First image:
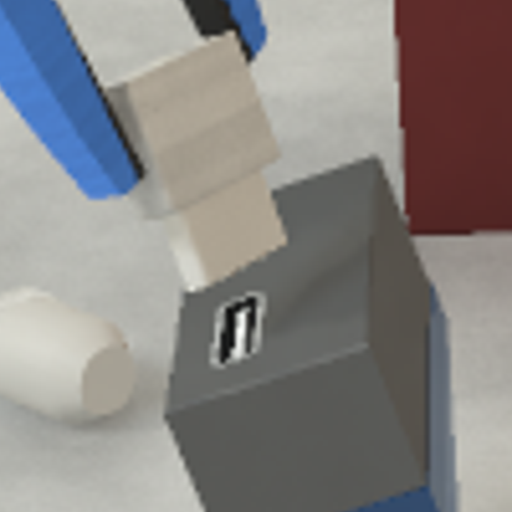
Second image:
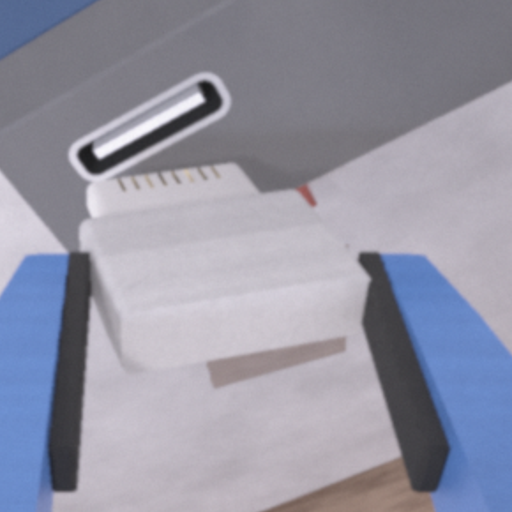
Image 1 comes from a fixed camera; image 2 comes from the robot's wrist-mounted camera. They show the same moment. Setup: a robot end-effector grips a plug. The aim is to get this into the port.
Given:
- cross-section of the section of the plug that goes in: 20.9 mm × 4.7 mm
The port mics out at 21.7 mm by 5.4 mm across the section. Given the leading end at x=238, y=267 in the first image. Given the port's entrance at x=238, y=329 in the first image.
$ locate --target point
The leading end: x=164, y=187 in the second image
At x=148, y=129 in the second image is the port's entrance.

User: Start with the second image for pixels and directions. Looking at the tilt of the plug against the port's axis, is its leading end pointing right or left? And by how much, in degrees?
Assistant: left, 12 degrees
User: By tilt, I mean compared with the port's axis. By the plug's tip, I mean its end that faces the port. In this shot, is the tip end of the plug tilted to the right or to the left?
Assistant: It's tilted to the left.
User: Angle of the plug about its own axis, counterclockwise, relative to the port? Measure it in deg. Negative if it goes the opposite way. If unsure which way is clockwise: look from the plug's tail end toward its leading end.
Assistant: -30
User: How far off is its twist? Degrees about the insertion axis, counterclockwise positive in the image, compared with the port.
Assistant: -30
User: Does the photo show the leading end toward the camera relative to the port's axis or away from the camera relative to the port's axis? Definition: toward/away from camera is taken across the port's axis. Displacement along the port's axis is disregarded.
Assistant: away
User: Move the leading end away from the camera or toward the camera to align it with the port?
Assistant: toward
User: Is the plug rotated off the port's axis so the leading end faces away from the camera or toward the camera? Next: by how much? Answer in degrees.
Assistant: away, 5 degrees
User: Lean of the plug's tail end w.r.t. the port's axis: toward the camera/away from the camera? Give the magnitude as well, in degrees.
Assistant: toward, 5 degrees
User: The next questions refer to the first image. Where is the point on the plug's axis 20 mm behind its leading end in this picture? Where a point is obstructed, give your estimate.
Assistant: x=191, y=137
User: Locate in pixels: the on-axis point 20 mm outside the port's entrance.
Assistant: x=188, y=208
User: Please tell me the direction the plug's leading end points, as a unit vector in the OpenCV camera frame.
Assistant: [0.34, 0.94, 0.00]
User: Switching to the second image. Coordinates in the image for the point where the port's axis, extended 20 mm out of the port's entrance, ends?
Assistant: x=160, y=214
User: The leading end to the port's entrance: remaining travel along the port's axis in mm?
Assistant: 9.2 mm
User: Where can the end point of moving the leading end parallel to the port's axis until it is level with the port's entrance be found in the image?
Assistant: x=158, y=150
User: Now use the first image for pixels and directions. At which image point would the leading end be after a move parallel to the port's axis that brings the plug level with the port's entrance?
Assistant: x=261, y=322
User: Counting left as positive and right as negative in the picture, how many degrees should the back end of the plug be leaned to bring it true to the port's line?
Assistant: 2°
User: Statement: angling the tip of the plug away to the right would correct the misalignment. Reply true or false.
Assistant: true
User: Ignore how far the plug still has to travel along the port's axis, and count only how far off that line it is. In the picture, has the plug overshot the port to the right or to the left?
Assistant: It has overshot to the right.
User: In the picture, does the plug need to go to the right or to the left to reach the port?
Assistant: It needs to go to the left.
